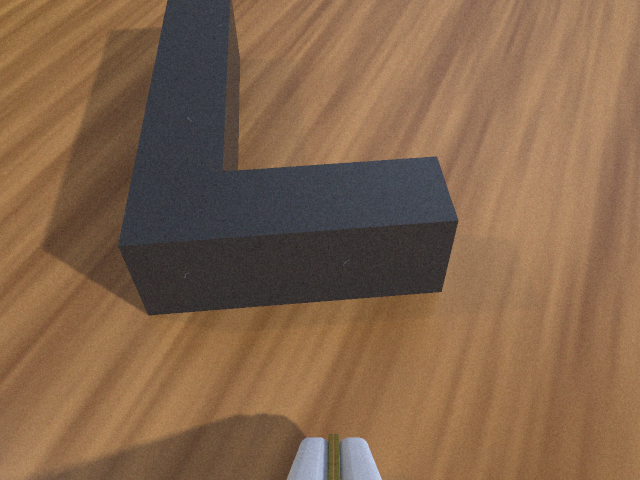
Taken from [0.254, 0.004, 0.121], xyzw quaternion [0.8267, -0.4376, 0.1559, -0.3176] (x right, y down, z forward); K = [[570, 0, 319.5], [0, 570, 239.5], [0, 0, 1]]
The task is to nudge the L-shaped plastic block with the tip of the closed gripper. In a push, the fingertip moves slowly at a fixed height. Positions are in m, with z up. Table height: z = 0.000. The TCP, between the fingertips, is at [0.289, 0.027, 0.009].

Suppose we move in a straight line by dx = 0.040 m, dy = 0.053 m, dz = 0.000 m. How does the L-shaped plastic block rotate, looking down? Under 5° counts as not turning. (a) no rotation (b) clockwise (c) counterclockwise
a

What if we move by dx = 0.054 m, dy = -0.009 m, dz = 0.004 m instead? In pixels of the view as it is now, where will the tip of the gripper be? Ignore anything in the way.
[493, 283]

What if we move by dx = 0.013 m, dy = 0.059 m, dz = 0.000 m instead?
[164, 277]
